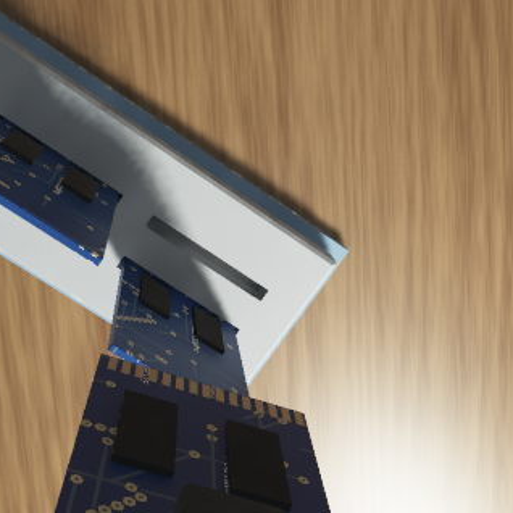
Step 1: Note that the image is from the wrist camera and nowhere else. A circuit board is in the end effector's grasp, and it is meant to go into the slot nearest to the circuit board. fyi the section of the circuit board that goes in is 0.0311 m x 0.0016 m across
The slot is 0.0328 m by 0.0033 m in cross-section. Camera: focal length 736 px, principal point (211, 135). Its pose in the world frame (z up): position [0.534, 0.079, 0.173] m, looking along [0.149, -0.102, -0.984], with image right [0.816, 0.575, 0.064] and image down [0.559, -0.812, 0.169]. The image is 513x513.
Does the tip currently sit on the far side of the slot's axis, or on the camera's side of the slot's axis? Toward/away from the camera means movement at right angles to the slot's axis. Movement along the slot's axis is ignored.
Camera's side
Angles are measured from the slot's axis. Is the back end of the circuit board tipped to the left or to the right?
left
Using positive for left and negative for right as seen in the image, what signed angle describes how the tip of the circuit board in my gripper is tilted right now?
-2°
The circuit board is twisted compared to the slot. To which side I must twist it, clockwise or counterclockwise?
Clockwise
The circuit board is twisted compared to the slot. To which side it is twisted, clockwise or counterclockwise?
Counterclockwise
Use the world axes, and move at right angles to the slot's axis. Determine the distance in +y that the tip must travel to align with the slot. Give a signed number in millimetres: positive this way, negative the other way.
0.7
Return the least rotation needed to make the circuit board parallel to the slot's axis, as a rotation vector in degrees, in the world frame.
[-1, 3, 0]
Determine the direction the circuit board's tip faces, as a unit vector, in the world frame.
[0.05, 0.01, -1.00]
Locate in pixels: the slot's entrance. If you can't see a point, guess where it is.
(207, 258)
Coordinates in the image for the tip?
(201, 387)
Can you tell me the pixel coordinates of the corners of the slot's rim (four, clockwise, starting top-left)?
(153, 214), (268, 290), (260, 301), (145, 226)
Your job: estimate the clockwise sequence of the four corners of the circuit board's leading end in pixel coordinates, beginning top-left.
(101, 352), (303, 412), (300, 422), (98, 362)
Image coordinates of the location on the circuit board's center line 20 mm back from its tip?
(202, 470)
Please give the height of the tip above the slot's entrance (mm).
63.0 mm
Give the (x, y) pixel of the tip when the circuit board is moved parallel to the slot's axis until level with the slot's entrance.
(187, 249)
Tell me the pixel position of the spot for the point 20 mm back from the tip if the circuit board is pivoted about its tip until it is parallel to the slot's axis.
(210, 472)
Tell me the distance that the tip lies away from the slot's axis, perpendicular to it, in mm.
5.2 mm
